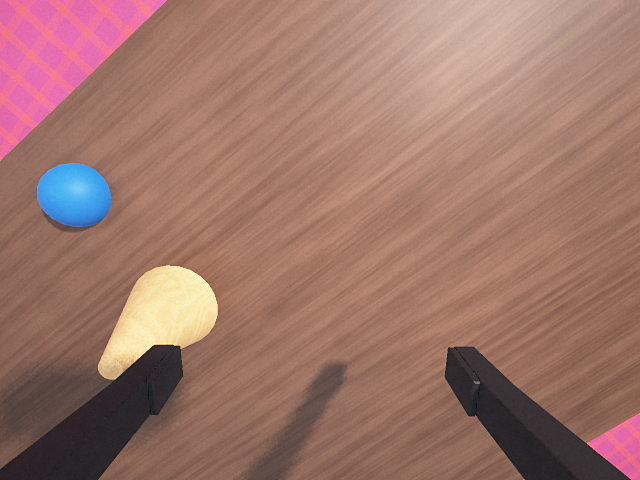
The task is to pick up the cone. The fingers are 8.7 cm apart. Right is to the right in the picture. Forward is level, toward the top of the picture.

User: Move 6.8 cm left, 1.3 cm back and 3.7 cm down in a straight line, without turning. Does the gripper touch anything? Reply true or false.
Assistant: true
